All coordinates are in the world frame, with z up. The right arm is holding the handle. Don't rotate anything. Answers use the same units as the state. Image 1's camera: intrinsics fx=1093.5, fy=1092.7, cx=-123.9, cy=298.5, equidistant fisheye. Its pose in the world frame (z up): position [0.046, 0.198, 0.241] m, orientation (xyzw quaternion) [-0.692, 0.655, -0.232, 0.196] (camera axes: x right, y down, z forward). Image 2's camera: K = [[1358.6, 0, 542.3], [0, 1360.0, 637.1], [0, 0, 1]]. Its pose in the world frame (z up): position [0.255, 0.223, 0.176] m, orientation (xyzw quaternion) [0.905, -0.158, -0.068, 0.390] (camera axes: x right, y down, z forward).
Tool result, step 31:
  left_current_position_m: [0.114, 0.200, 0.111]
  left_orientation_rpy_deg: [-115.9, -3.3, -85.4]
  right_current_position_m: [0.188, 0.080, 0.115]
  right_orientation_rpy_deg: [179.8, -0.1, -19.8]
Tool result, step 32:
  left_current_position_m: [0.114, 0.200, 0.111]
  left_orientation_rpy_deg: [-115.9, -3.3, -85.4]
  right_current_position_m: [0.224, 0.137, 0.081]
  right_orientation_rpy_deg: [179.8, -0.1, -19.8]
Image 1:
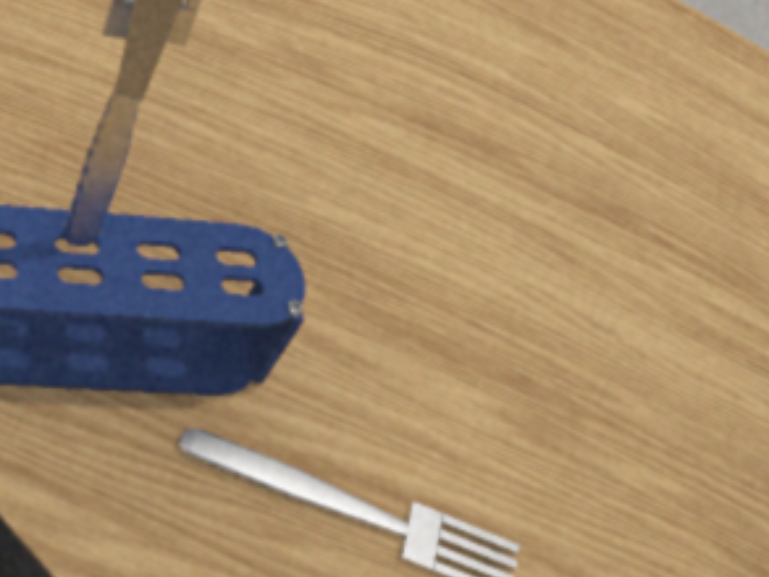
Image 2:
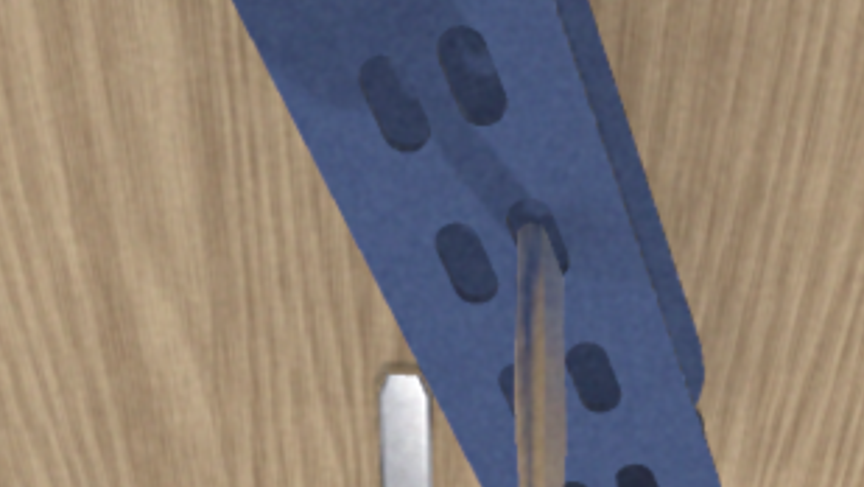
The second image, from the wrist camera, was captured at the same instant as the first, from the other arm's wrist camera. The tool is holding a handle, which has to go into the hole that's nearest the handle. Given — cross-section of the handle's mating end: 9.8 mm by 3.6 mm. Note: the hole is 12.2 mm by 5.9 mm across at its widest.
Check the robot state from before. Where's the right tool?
[0.224, 0.137, 0.081]

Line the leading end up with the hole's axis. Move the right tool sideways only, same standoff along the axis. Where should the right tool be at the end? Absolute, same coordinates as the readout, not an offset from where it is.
[0.224, 0.137, 0.081]

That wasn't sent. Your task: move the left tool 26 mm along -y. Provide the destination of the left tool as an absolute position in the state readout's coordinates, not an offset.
[0.114, 0.174, 0.111]
